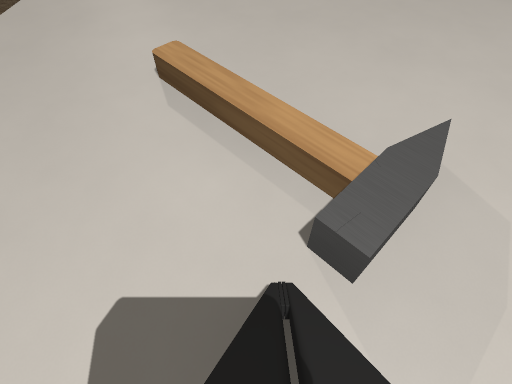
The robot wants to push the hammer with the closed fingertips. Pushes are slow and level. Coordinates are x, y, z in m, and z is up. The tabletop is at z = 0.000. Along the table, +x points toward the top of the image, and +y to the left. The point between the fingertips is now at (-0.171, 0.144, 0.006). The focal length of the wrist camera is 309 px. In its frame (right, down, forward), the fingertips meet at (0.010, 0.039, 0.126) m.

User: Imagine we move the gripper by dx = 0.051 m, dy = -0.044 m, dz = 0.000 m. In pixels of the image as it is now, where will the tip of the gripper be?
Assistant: (363, 189)

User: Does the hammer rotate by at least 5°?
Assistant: No
